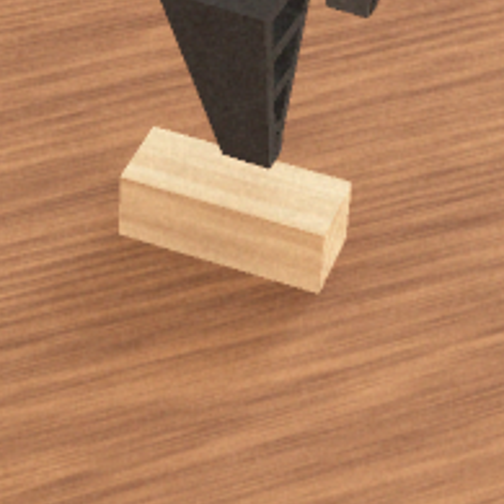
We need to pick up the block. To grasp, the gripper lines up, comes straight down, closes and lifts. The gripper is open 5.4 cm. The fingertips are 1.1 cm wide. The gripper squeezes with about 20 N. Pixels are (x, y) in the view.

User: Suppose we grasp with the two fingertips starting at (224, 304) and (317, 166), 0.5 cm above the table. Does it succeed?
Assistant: Yes.
